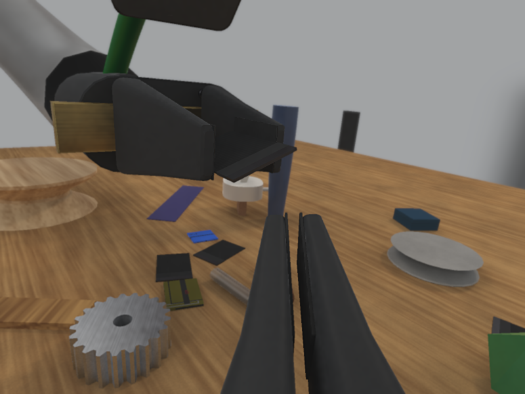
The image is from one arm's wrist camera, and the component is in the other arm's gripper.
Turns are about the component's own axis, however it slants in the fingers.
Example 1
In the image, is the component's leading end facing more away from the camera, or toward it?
Toward
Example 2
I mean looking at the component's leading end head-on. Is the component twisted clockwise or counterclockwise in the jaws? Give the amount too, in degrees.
19.2° counterclockwise
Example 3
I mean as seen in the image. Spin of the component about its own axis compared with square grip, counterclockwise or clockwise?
Counterclockwise
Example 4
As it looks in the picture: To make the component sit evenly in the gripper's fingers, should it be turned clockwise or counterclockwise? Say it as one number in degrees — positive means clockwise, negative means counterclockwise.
19.2
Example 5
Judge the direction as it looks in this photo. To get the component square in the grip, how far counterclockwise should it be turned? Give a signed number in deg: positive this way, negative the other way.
-19.2
